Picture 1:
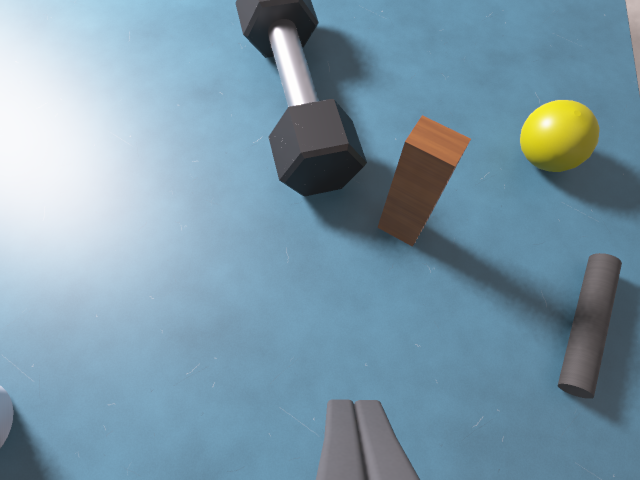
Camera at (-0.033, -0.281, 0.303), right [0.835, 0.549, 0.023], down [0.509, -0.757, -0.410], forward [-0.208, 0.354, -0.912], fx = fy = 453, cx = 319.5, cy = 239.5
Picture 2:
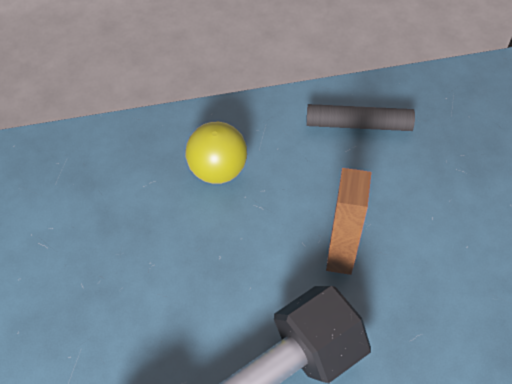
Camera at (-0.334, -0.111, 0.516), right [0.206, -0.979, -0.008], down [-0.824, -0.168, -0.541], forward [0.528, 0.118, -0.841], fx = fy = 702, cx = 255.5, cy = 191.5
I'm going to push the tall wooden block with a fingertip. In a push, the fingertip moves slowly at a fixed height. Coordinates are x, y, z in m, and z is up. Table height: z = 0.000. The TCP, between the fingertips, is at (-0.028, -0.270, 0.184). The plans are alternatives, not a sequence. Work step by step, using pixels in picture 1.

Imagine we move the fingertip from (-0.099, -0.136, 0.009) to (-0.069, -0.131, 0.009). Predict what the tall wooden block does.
Center of mass: (416, 190)
Path: (344, 208) to (383, 223)
Looking along the push, its line passes 0.008 m right of the center of mass.
Pushing on the right turns it counterclockwise.
Answer: It slides, and turns counterclockwise by about 20° (seen from above).

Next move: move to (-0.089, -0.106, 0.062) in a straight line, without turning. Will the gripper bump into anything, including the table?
Path of the gripper's tip: (353, 414) to (388, 144)
Height above the table: 0.184 m to 0.062 m
After 0.176 m, a finger hits the tall wooden block at (400, 156).
Answer: Yes
